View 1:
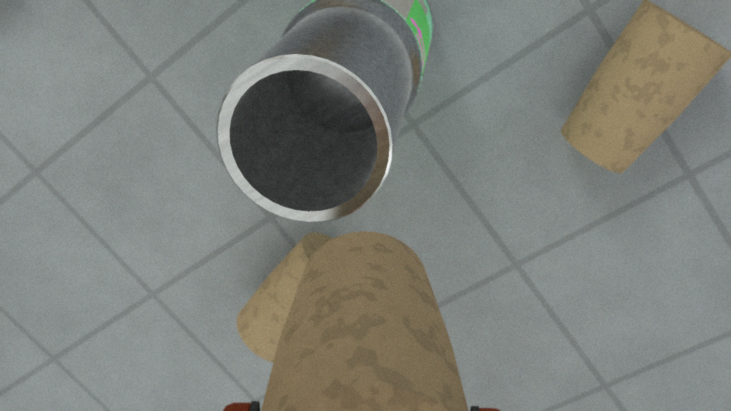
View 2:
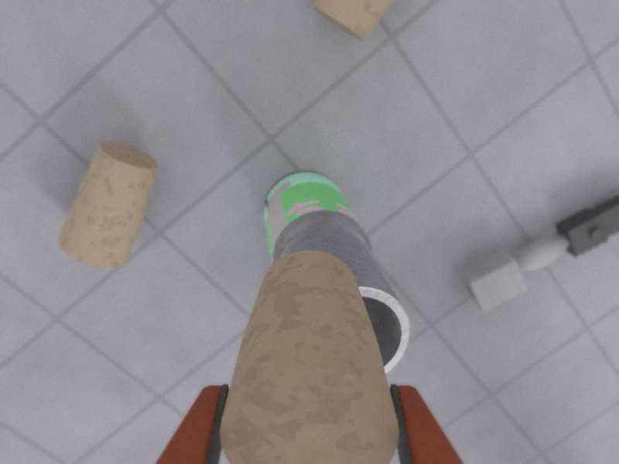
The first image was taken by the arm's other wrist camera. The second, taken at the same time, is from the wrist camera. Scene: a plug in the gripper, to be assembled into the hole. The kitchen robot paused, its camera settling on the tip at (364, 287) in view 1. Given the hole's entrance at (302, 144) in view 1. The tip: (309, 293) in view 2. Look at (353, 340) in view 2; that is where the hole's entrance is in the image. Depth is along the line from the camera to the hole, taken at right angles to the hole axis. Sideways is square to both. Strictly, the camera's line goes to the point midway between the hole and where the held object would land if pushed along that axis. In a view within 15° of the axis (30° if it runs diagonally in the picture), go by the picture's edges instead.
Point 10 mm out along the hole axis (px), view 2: (362, 364)
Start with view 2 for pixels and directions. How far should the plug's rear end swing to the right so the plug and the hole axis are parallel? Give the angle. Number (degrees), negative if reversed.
+8
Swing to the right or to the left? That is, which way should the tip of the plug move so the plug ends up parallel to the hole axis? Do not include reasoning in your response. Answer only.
Left
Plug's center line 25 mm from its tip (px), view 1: (364, 389)
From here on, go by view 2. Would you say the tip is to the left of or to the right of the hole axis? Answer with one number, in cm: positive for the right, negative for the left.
-0.6
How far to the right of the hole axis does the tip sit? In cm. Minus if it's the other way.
-0.6
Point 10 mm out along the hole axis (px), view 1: (287, 167)
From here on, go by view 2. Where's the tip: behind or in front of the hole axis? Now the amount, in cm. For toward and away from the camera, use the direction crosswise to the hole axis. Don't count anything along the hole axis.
In front, 2.3 cm
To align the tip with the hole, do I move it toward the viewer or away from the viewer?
Away
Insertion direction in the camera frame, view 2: [-0.14, -0.39, 0.91]
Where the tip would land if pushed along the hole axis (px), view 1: (372, 255)
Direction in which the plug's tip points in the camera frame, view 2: [0.00, -0.42, 0.91]
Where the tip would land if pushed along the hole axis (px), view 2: (303, 271)
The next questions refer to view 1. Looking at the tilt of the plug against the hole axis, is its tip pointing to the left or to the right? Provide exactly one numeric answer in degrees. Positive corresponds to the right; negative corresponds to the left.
-7
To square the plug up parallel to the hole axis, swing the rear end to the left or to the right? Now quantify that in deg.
Left, 7°
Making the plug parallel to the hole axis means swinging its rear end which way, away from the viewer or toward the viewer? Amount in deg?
Away, 4°
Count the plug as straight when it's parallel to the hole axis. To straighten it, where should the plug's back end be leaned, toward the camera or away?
It should be leaned away from the camera.
